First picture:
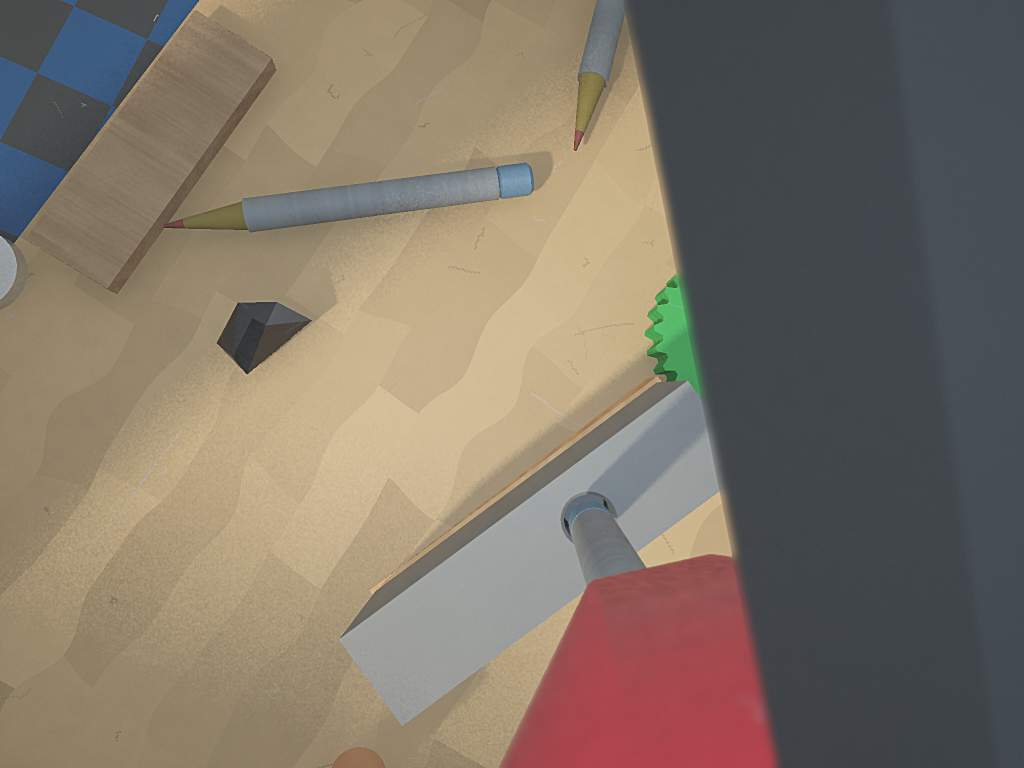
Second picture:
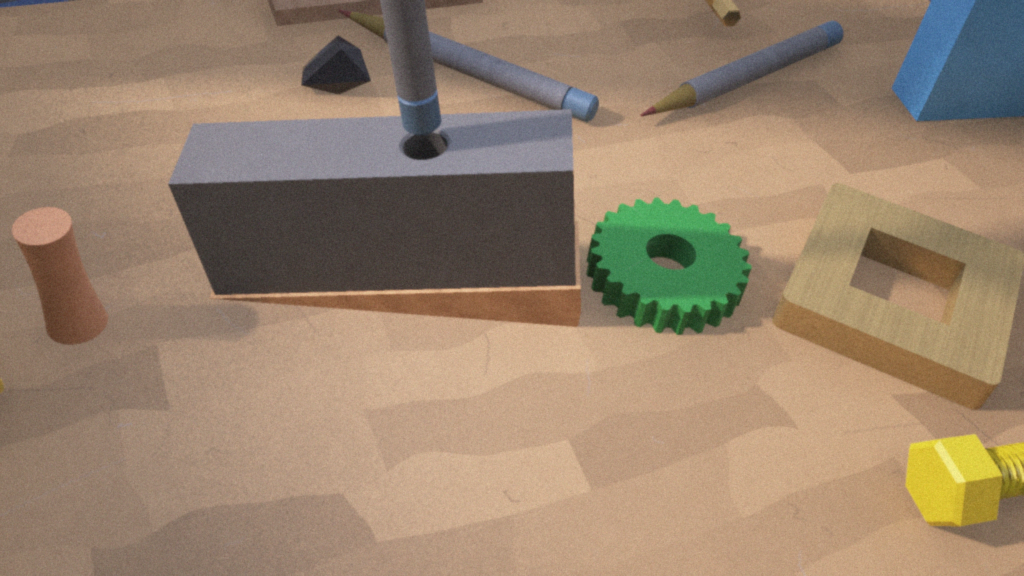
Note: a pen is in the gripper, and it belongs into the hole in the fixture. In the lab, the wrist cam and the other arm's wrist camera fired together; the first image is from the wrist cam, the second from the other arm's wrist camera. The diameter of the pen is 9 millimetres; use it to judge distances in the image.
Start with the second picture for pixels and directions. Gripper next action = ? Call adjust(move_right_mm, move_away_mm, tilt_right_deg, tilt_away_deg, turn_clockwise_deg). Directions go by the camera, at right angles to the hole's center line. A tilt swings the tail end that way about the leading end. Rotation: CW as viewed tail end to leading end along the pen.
adjust(-0.1, -0.3, 0, 0, 0)

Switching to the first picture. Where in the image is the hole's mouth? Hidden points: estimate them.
[589, 519]

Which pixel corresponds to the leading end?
[590, 522]

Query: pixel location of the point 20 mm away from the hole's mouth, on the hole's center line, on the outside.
[598, 539]

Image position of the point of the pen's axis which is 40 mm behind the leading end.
[613, 571]

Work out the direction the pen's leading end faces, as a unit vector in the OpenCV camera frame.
[0.02, 0.01, 1.00]

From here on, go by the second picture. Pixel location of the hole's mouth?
[424, 143]

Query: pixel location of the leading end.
[422, 125]

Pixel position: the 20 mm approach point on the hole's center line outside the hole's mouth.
[413, 70]

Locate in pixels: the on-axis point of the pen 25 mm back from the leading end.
[407, 29]

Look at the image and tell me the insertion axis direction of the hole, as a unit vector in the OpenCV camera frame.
[0.06, 0.69, 0.72]

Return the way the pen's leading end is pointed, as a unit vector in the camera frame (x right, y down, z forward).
[0.06, 0.69, 0.72]

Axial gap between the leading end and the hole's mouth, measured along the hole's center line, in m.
0.005 m

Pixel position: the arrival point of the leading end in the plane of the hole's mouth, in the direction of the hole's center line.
[425, 142]

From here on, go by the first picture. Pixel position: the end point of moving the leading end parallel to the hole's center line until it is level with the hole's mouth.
[588, 518]

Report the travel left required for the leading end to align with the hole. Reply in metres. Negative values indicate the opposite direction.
0.000
